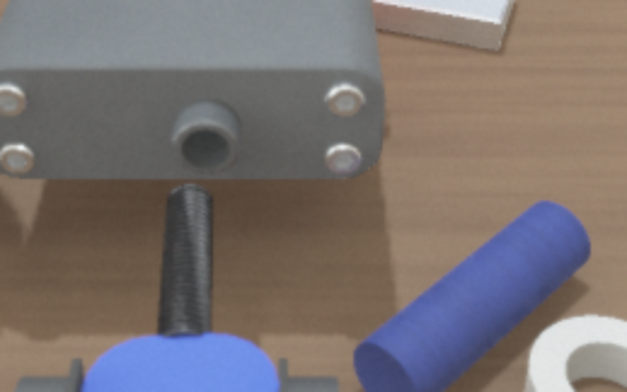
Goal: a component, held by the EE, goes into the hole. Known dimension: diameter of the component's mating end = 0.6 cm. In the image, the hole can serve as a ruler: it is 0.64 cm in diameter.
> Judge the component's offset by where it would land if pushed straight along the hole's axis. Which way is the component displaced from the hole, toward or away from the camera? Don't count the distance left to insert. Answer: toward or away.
away

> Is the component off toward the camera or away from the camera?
away from the camera

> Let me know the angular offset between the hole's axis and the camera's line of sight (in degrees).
38

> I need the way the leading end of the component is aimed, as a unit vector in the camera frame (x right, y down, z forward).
[-0.04, -0.49, 0.87]

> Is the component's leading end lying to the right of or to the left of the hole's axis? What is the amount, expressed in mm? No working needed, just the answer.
1 mm left

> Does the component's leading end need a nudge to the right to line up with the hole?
Yes

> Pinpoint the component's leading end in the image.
(190,201)

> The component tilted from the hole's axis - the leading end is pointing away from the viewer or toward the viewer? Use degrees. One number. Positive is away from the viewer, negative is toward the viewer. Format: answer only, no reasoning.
1

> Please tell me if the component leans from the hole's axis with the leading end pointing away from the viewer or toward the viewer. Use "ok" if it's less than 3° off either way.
ok

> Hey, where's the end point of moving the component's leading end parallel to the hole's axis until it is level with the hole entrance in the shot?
(194,157)

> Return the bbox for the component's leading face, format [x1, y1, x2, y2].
[167, 183, 213, 219]

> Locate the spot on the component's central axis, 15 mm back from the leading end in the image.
(186,289)

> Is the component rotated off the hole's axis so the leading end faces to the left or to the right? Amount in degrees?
2° left

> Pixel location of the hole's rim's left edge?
(181,147)

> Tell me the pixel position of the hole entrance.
(205,149)
